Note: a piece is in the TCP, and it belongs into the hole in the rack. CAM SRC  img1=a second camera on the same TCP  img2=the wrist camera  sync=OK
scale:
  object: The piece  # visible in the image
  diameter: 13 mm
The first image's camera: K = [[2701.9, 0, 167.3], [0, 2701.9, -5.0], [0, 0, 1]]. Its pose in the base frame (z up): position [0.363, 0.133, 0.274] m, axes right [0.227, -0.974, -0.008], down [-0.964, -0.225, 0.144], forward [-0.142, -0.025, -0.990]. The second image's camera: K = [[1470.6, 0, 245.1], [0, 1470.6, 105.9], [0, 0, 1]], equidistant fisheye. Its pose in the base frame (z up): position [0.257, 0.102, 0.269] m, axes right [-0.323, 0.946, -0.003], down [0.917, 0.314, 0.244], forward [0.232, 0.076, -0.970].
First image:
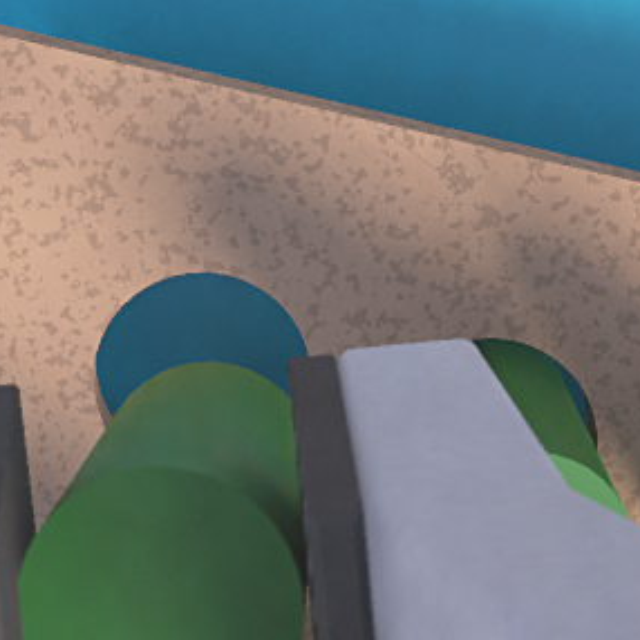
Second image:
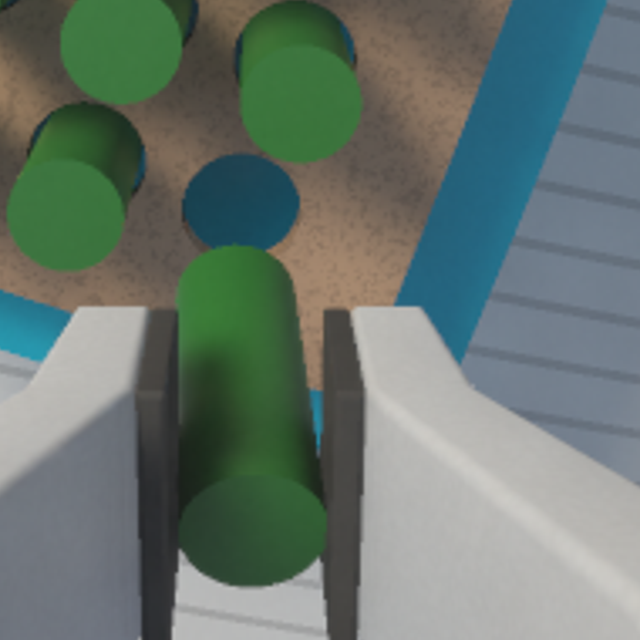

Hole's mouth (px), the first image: [202, 378]
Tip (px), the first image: [209, 471]
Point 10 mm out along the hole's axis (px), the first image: [202, 422]
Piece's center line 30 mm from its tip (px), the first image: [174, 569]
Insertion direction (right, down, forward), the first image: [0.01, -0.14, 0.99]
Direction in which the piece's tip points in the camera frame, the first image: [0.07, 0.02, 1.00]
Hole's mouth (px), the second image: [241, 211]
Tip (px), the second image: [235, 296]
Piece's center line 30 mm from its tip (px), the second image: [248, 465]
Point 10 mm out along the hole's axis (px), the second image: [240, 237]
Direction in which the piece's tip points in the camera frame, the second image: [-0.04, -0.40, 0.91]
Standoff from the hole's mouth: 25 mm
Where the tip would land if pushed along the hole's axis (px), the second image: [237, 223]
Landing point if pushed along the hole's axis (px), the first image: [206, 355]
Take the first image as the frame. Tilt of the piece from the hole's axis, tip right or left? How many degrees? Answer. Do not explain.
Right, 3°
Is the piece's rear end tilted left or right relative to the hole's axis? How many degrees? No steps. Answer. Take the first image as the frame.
Left, 3°
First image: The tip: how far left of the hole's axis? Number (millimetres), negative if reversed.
0
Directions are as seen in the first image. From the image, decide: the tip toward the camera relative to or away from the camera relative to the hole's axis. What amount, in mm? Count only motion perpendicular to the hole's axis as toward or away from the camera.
Toward, 2 mm
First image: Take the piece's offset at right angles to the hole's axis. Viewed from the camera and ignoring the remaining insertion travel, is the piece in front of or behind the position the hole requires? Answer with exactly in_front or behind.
in_front
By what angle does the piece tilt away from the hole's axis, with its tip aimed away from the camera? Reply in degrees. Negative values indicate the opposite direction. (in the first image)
9
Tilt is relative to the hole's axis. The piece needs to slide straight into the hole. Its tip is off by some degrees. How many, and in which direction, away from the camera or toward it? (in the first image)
9 degrees, away from the camera.
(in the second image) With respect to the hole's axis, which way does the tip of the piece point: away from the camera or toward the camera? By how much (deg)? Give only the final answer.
Toward, 9°
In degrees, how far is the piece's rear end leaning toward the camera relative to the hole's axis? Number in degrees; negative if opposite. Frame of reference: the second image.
-9
